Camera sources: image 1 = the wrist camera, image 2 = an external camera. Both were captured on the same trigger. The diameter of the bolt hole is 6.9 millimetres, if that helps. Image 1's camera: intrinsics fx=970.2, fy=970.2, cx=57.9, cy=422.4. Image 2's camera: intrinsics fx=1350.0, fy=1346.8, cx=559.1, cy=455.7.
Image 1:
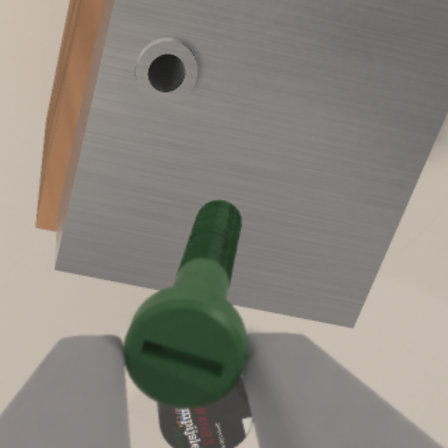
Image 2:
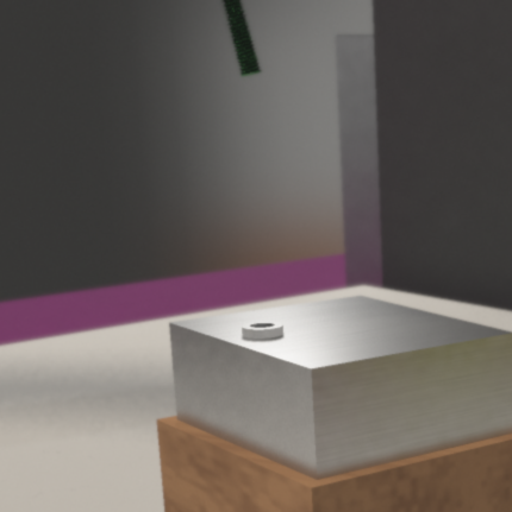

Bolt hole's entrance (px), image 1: (166, 73)
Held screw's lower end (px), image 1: (218, 221)
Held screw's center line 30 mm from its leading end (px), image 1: (193, 316)
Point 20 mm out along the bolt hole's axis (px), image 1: (174, 106)
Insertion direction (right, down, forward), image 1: [0.02, -0.58, 0.82]
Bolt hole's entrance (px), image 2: (262, 325)
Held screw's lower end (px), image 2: (251, 74)
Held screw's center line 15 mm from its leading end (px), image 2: (235, 16)
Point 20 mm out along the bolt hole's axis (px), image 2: (257, 254)
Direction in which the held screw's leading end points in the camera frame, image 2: [0.18, 0.90, 0.40]
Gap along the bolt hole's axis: 67.9 mm
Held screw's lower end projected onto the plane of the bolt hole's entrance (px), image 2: (266, 324)
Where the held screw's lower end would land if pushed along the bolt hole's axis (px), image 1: (176, 72)
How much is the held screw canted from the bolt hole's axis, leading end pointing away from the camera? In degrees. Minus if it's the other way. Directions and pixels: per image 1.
8
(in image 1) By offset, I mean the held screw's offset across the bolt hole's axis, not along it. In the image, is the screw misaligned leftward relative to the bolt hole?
No
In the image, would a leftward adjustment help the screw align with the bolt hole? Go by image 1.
Yes
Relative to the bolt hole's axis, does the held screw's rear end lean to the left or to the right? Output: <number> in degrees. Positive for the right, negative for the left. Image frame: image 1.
-10
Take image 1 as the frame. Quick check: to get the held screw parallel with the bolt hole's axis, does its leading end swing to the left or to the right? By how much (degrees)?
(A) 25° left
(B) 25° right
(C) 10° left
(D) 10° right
C
